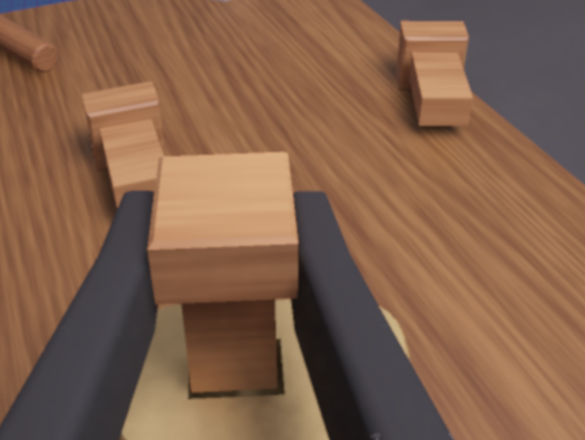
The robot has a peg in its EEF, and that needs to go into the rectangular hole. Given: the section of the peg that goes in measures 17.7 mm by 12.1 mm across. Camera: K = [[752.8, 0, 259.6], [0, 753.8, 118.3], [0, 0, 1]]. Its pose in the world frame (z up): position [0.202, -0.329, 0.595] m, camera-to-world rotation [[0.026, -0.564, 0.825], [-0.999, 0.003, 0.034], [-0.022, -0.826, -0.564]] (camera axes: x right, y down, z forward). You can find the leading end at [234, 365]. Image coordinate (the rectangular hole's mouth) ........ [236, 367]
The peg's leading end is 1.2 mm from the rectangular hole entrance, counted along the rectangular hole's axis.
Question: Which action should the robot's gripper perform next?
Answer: It's lined up and straight, so guide it straight in.
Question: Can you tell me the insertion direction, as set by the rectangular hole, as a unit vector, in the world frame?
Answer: [0.00, 0.00, -1.00]
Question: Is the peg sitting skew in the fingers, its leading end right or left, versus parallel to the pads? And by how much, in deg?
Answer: right, 3 degrees
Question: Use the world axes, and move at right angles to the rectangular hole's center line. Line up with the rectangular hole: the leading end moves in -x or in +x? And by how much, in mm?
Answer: +x, 0.5 mm
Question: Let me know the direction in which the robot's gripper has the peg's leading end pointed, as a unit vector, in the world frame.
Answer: [0.00, 0.00, -1.00]
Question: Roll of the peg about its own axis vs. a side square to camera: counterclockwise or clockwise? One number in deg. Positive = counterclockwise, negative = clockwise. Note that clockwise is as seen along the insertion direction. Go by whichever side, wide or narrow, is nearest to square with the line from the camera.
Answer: -3
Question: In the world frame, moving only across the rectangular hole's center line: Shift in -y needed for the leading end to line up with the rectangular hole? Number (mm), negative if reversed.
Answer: 0.4
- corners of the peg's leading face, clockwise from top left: [193, 344], [273, 341], [276, 388], [191, 392]
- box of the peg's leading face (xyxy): [191, 341, 276, 392]
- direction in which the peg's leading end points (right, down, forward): [0.02, 0.82, 0.57]
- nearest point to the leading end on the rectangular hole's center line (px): [235, 364]
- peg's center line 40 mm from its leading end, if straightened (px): [225, 226]
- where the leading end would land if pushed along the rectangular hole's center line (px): [234, 369]
